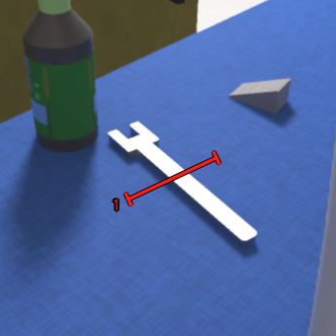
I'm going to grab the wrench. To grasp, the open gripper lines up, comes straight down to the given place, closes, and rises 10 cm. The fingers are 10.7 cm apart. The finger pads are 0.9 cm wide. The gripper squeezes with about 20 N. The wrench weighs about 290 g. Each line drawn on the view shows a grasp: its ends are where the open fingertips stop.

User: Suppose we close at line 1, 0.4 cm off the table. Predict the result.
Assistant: It's held firmly, and lifts cleanly.
